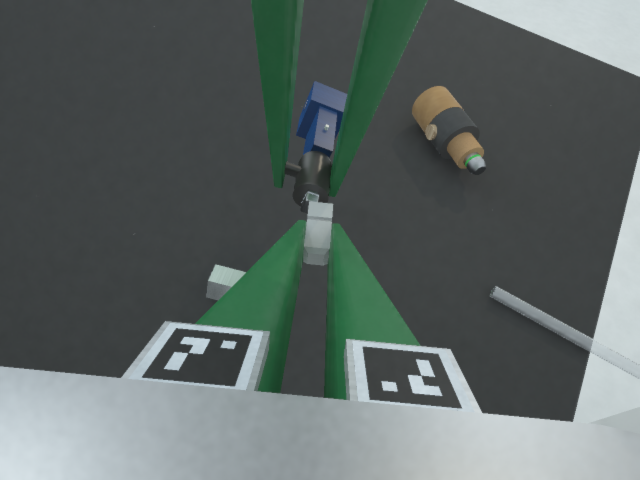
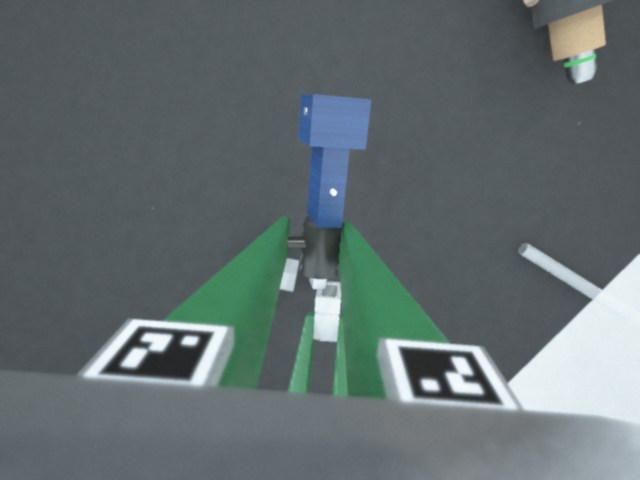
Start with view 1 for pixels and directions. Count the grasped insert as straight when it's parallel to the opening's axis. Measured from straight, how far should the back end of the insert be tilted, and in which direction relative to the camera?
7.1°, toward the camera
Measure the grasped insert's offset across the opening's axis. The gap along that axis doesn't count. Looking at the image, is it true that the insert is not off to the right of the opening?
Yes
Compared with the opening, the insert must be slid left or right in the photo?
Right
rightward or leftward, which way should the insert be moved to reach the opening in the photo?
rightward
